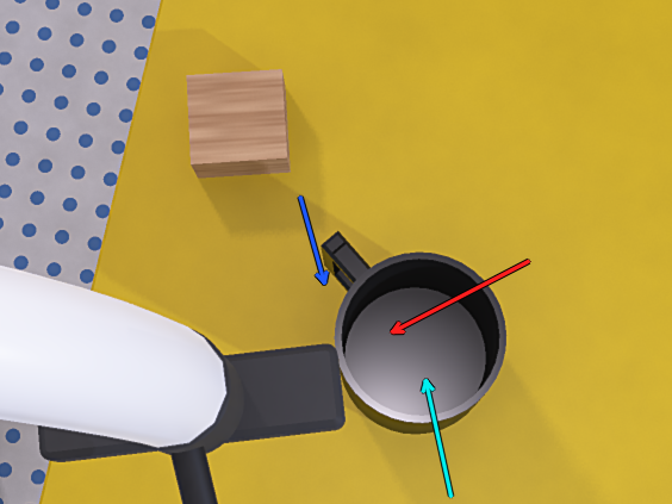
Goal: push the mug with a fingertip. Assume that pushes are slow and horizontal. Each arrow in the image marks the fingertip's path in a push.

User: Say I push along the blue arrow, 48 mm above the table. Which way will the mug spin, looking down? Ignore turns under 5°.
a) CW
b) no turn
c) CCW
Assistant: c
